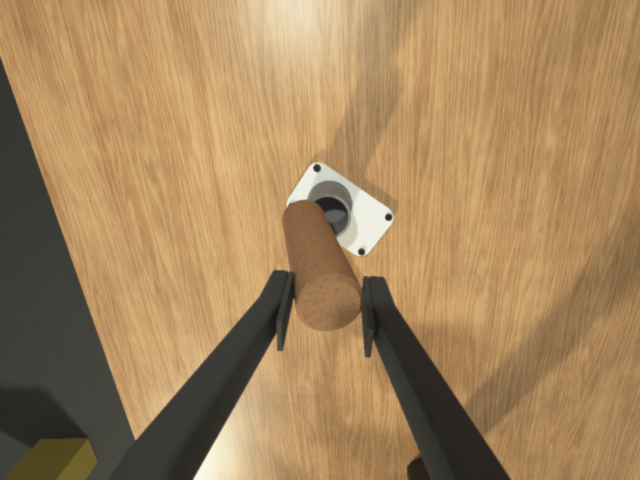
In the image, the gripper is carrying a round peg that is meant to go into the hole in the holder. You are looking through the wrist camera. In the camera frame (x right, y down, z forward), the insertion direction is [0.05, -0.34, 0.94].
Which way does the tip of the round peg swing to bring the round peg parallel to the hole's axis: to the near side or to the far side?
far side
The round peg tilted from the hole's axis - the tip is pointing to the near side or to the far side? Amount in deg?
near side, 2.6°
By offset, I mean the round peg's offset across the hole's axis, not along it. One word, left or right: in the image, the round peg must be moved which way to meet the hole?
right
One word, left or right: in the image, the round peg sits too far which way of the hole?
left
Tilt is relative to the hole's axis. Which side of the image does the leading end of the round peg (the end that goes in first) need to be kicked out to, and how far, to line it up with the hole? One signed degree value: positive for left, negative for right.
-13.2°
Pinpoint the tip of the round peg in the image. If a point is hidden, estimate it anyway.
[303, 219]
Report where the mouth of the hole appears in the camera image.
[327, 217]
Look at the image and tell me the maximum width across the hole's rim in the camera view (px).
41 px
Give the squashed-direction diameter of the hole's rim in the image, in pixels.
40 px
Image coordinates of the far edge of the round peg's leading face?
[299, 235]
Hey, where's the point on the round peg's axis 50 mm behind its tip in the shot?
[314, 254]
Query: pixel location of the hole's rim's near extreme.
[332, 197]
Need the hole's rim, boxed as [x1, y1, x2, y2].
[307, 196, 348, 236]
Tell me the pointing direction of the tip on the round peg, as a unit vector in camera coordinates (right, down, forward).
[-0.16, -0.42, 0.89]
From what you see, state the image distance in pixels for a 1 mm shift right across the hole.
1.5
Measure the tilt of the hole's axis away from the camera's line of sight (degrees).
16.1°
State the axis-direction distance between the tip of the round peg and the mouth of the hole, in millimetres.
11 mm
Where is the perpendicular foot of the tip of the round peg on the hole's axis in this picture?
[327, 221]
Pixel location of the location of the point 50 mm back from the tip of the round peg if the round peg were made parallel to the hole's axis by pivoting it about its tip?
[293, 246]
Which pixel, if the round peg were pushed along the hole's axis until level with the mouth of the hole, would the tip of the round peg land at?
[304, 214]
